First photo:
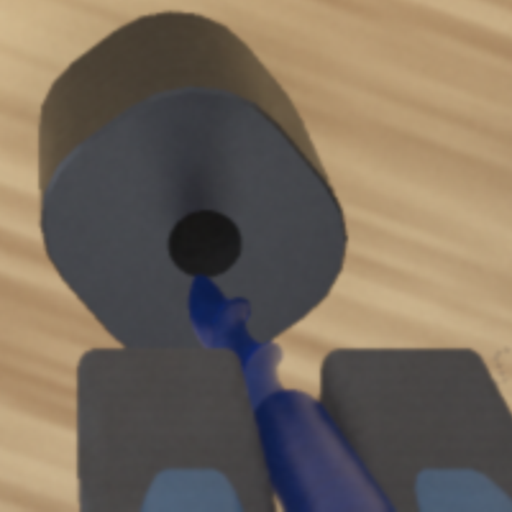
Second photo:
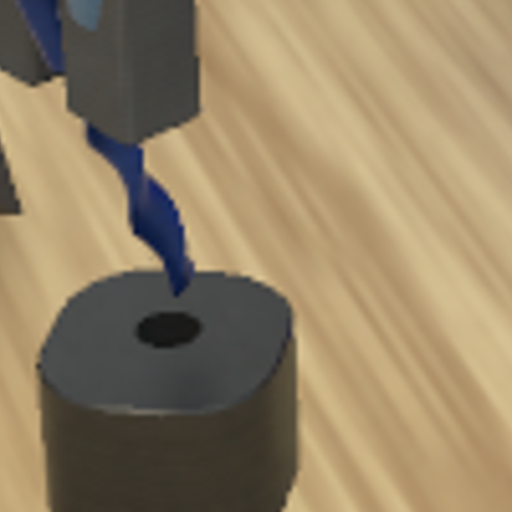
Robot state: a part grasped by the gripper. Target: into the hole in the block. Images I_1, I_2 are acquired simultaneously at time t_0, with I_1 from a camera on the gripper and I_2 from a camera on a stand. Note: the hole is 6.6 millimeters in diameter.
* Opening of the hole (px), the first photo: (205, 244)
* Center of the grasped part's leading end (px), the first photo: (212, 301)
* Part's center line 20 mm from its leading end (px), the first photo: (256, 374)
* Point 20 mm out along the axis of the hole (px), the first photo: (243, 401)
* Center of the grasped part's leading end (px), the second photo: (182, 277)
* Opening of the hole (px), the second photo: (168, 329)
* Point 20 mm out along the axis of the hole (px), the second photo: (158, 154)
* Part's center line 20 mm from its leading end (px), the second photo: (113, 137)
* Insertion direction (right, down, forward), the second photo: [-0.01, 0.89, 0.45]
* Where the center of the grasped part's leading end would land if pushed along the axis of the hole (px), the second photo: (185, 322)
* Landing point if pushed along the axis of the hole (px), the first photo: (204, 265)
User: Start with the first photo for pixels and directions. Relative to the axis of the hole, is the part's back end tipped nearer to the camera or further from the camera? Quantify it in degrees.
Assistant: Nearer, 20.2 degrees
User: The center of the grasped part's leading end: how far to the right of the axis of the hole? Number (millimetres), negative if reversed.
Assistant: -0.5
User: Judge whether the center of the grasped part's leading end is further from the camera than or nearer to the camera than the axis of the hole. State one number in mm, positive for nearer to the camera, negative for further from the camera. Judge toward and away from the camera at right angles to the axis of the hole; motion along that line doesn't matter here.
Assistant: -1.9
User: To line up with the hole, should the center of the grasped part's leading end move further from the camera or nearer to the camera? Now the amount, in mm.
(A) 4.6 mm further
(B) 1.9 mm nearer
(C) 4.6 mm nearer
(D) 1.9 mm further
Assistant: B
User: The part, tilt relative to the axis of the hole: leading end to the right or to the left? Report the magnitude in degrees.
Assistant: Left, 5.0 degrees
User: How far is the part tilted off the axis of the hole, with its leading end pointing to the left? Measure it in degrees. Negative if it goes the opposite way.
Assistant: 5.0
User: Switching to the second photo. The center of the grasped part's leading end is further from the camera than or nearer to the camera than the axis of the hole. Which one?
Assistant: Further
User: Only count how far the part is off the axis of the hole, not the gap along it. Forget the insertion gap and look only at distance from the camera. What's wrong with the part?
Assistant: Too far from the camera.
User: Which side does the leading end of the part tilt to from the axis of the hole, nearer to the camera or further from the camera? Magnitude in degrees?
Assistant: Further, 12.4 degrees
